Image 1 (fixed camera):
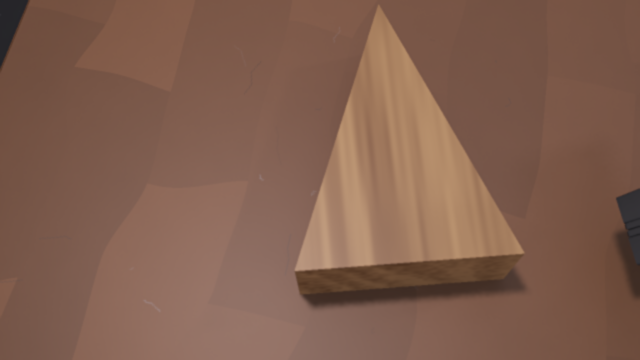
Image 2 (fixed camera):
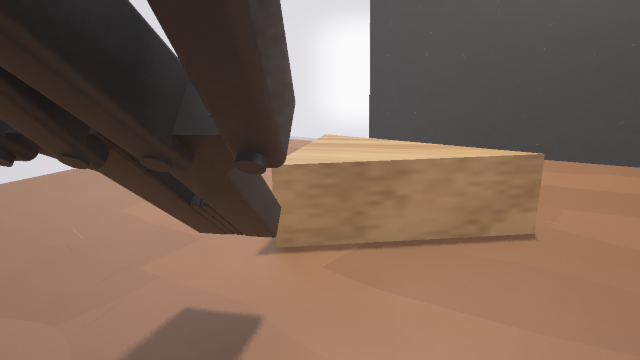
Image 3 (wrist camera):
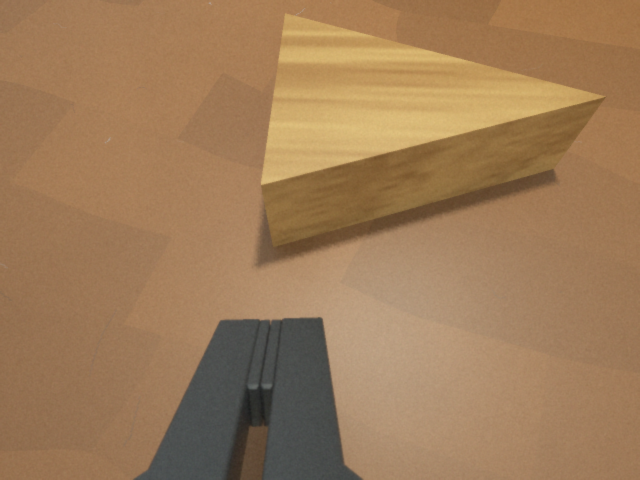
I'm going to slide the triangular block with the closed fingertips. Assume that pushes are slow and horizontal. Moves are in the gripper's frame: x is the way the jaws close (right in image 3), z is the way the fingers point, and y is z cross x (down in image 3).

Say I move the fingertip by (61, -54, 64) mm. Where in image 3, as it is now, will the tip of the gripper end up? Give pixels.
(471, 72)

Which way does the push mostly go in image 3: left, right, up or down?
up

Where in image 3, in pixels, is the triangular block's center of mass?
(377, 130)

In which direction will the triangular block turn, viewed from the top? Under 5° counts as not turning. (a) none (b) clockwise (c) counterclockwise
c
